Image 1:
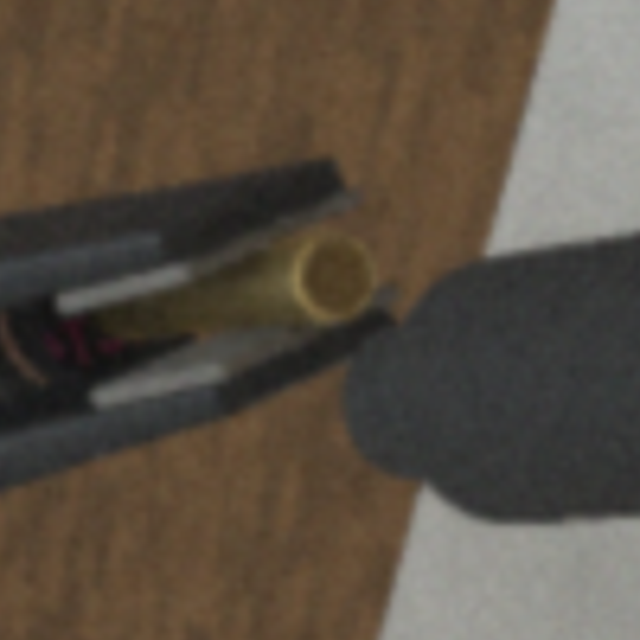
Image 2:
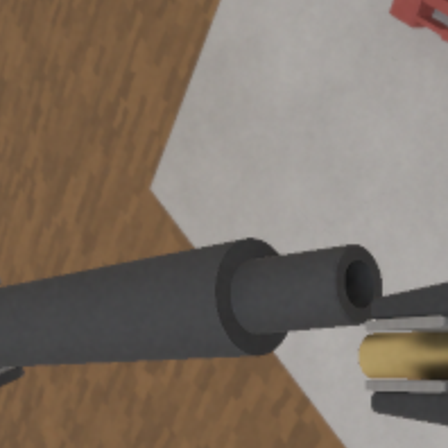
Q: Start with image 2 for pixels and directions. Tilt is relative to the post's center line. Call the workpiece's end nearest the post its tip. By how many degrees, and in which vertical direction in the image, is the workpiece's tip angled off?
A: 3° up

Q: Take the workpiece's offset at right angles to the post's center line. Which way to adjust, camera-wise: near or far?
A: Near.

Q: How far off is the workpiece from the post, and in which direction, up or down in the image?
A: 9 mm up

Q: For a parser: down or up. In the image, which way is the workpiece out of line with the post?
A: up

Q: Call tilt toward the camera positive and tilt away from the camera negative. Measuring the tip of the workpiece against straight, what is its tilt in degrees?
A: -2°
